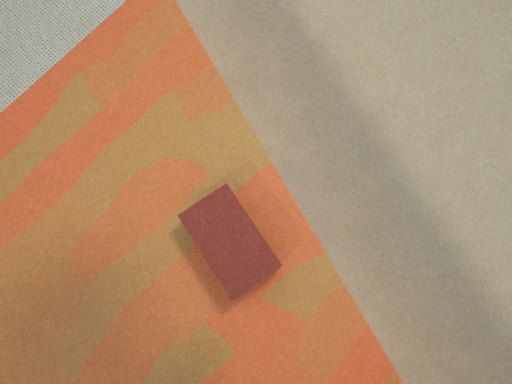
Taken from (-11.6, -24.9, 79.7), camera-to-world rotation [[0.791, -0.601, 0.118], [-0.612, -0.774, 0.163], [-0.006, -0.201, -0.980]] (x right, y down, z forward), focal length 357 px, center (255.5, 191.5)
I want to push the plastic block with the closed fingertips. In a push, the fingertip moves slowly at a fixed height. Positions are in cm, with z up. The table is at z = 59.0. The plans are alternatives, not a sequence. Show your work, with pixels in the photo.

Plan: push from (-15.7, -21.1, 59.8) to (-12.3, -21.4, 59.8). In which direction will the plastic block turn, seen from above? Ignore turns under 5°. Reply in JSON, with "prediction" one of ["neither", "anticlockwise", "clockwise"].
Center of mass: (230, 241)
Path: (155, 256) to (207, 222)
Looking along the push, its line passes 1.6 cm left of the center of mass.
Pushing on the left turns it clockwise.
Answer: {"prediction": "clockwise"}

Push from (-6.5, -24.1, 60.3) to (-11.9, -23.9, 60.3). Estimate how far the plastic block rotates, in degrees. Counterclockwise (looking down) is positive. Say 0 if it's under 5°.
Center of mass: (230, 241)
Path: (320, 196) to (240, 253)
Looking along the push, its line passes 0.9 cm left of the center of mass.
Pushing on the left turns it clockwise.
Answer: -25

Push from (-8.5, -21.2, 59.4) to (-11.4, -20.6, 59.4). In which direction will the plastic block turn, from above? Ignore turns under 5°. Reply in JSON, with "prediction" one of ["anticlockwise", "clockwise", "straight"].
Center of mass: (230, 241)
Path: (259, 180) to (213, 201)
Looking along the push, its line passes 2.5 cm right of the center of mass.
Pushing on the right turns it counterclockwise.
Answer: {"prediction": "anticlockwise"}

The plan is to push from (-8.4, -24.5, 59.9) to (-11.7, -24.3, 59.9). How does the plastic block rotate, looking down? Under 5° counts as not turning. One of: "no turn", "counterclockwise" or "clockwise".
Center of mass: (230, 241)
Path: (297, 222) to (248, 256)
Looking along the push, its line passes 1.2 cm left of the center of mass.
Pushing on the left turns it clockwise.
Answer: clockwise

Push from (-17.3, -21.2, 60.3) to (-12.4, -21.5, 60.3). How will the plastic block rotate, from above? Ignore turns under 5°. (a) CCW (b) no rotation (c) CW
Center of mass: (230, 241)
Path: (130, 275) to (207, 223)
Looking along the push, its line passes 1.5 cm left of the center of mass.
Pushing on the left turns it clockwise.
Answer: c
